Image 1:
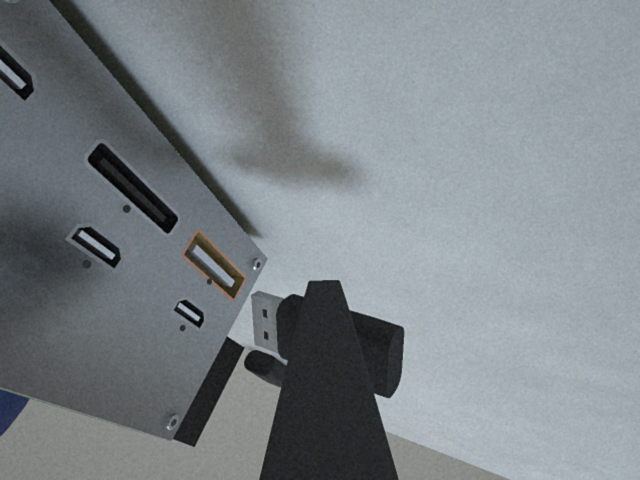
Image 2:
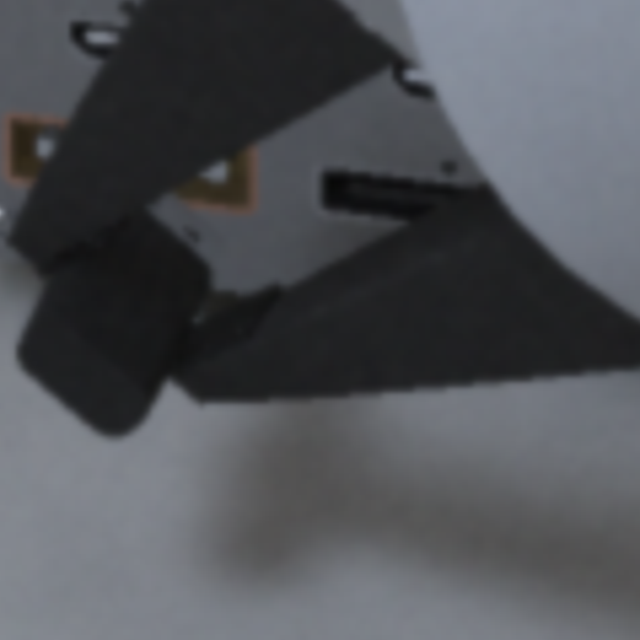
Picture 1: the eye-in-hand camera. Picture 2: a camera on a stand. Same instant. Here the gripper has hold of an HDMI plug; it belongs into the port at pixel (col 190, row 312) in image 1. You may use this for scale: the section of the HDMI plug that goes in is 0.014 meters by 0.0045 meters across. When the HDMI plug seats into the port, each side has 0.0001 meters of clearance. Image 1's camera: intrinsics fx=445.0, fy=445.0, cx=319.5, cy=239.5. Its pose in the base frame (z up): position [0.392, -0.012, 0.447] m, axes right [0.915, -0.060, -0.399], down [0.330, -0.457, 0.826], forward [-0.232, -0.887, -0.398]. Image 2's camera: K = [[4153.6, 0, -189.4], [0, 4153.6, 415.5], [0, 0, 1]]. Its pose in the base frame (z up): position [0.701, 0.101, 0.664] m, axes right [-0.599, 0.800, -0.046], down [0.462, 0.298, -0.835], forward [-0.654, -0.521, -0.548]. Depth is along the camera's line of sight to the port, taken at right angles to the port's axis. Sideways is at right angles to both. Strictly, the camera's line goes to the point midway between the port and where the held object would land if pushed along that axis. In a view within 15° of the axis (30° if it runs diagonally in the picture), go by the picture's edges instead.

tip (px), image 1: (257, 316)
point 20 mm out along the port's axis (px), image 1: (240, 330)
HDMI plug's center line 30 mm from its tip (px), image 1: (364, 352)
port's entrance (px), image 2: (128, 44)
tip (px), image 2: (168, 210)
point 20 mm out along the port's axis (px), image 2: (82, 123)
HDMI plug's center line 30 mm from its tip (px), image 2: (99, 345)
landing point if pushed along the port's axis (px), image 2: (240, 74)
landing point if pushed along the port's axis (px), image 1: (168, 286)
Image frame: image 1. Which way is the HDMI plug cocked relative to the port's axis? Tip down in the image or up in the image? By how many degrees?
0 degrees
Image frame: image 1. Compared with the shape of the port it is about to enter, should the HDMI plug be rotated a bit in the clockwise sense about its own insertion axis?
No
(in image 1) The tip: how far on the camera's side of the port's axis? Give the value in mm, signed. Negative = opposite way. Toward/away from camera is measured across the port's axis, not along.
13
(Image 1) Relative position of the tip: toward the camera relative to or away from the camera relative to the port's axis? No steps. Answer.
toward
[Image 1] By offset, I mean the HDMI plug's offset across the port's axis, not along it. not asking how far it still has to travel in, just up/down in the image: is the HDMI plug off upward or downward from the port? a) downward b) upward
b
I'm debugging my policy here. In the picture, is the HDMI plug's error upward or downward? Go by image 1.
Upward
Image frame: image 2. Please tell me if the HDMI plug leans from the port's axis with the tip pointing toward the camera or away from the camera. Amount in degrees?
away, 1 degree
